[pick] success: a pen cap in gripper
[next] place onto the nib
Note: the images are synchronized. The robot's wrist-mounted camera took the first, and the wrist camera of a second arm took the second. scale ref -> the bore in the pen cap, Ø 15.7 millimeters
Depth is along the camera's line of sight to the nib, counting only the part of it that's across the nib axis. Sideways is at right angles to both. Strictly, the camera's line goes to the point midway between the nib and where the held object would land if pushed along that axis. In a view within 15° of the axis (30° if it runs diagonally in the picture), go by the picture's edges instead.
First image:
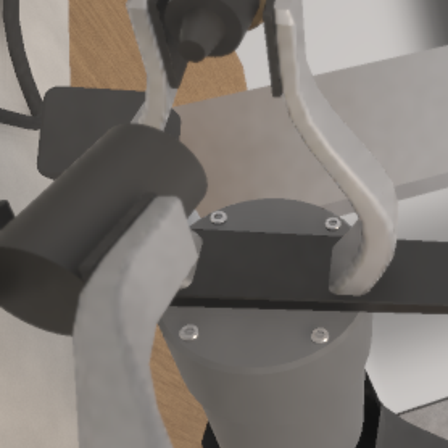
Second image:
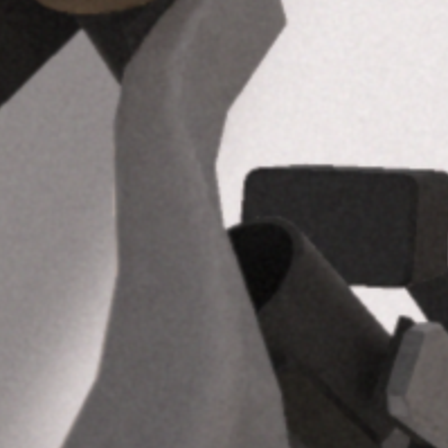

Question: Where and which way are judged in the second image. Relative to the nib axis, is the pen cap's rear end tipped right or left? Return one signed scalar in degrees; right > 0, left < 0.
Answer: 12
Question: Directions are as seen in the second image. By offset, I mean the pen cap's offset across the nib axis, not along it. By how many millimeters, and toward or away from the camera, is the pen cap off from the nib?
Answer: 15 mm toward the camera.
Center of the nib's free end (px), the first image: [191, 51]
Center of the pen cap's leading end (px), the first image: [156, 166]
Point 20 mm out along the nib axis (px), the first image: [156, 124]
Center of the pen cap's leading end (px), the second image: [228, 279]
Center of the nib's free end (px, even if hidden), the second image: [201, 109]
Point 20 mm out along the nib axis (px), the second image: [254, 219]
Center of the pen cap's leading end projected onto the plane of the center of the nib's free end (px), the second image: [189, 208]
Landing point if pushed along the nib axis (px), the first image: [176, 122]
